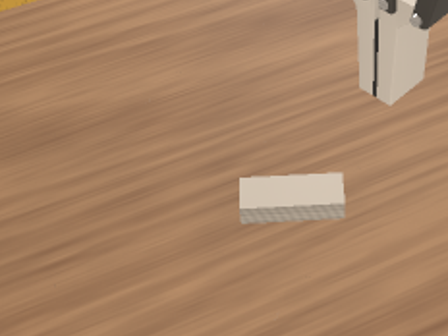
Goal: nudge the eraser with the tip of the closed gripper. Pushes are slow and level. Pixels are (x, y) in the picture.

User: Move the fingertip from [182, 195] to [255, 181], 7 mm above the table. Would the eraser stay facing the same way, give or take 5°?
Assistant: No
